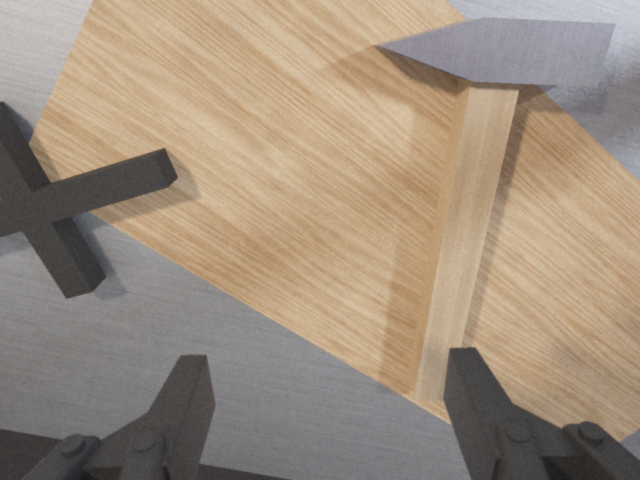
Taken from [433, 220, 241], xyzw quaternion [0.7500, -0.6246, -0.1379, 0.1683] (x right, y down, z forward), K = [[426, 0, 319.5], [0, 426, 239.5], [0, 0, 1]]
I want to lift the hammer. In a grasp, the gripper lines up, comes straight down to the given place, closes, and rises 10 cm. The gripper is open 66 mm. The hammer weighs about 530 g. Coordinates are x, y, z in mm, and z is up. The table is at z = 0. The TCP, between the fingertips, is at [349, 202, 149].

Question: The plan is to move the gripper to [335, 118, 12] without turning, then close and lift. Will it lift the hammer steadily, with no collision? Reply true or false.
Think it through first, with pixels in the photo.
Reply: Open fingertips: [401, 252] and [510, 249]
Their height above the table: 12 mm
Way in: clear.
The fingers overlap it by 9 mm from their tips.
Width at the pads: 25 mm
Once gripped, the pads press on it head-on.
Weight: about 530 g
Center of mass: [496, 81], 96 mm horizontally from the middle of where it's gripped
That's more twist than the pads can resist.
Answer: false

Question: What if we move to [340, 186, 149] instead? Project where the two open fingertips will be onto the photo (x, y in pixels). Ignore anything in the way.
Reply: [265, 410] and [490, 405]

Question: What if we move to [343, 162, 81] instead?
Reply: [337, 292] and [487, 288]
